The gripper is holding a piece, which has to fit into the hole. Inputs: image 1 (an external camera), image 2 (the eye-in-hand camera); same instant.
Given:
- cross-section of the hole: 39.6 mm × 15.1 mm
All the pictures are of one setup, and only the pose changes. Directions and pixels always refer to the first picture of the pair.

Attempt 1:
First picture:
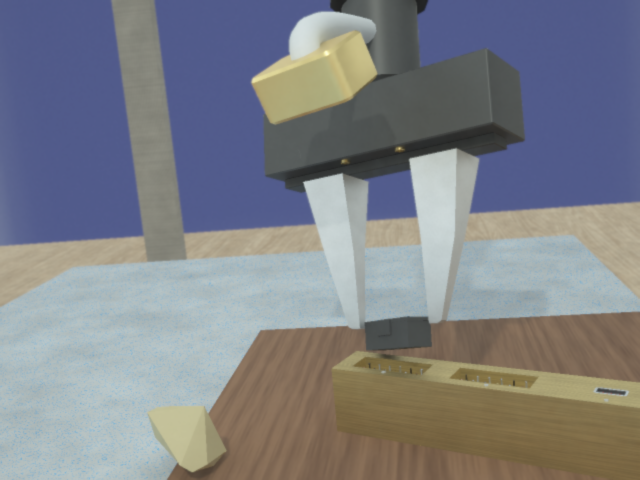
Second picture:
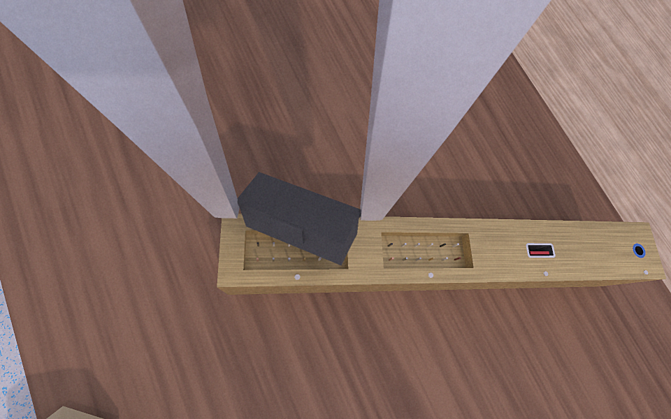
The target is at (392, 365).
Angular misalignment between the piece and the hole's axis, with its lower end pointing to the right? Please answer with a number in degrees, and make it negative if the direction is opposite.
-1
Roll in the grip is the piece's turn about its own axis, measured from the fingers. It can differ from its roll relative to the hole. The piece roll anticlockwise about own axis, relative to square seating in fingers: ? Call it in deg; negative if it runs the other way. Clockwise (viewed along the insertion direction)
-24
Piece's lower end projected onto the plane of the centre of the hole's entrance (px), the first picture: (398, 361)
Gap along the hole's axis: 7 mm

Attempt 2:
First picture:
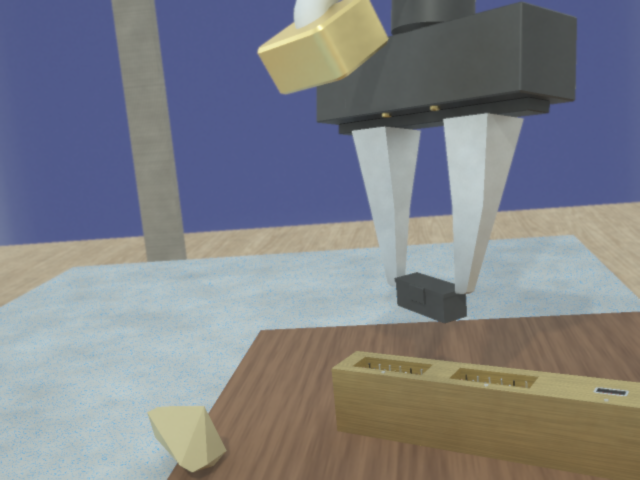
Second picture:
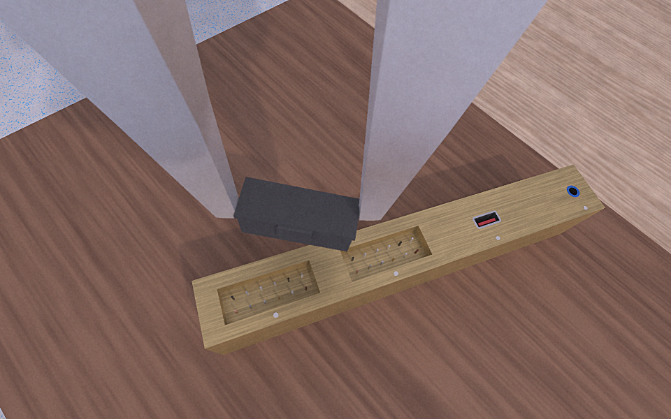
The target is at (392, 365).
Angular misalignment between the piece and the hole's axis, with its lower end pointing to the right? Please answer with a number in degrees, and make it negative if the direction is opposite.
0
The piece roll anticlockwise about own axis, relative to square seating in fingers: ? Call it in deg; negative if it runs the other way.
-8
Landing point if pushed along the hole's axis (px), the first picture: (434, 359)
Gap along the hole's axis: 26 mm

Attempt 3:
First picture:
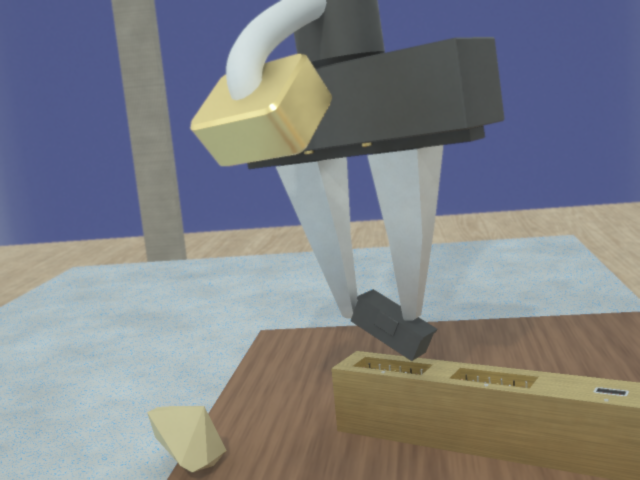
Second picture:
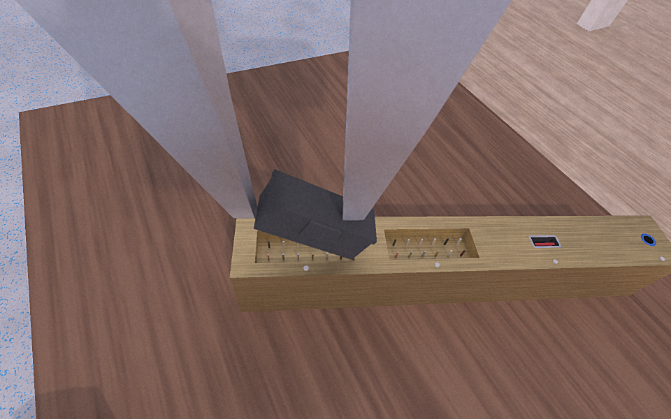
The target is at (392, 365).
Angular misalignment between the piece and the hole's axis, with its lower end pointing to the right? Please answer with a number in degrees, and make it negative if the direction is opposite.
-23
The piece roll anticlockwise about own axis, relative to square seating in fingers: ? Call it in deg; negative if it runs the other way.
1
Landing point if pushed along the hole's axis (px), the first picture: (389, 367)
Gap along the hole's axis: 16 mm
